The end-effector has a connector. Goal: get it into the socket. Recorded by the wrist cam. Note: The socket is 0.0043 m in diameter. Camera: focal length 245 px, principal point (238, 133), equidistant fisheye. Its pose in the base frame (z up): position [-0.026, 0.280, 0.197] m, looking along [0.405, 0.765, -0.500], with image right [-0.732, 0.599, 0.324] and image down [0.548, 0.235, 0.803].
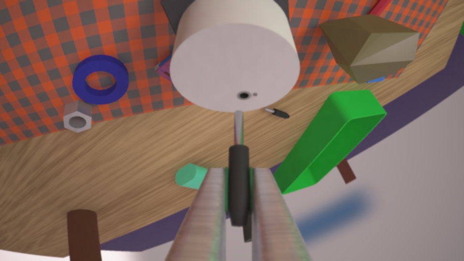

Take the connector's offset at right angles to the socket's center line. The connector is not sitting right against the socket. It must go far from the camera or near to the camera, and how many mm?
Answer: Near to the camera, by 2.8 mm.
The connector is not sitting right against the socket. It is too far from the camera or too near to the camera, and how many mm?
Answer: Too far from the camera, by 2.8 mm.
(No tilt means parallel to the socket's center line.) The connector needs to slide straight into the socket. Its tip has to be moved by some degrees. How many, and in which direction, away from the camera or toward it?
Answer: 1.8 degrees, toward the camera.
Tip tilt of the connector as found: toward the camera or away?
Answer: As found, the tip is tilted 1.8° away from the camera.
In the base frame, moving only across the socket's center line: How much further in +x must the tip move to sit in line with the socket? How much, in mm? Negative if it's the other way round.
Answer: -3.6
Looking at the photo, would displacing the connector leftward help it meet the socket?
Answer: No
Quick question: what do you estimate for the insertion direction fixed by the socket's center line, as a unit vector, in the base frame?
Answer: [-0.26, 0.14, -0.96]
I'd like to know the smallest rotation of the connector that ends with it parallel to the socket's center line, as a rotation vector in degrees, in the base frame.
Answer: [-2, -1, 1]
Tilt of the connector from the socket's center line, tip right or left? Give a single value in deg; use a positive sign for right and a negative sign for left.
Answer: +1.9
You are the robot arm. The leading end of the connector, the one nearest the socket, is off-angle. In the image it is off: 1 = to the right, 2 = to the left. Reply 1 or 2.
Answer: 1
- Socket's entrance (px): (244, 95)
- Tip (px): (238, 111)
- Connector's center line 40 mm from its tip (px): (238, 203)
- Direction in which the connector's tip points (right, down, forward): [0.00, -0.86, 0.51]
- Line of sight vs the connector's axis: 54.5 degrees
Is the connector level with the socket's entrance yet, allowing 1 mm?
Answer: No
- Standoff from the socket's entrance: 6.7 mm
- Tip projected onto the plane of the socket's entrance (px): (238, 99)
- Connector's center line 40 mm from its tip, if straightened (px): (242, 204)
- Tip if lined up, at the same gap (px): (244, 108)
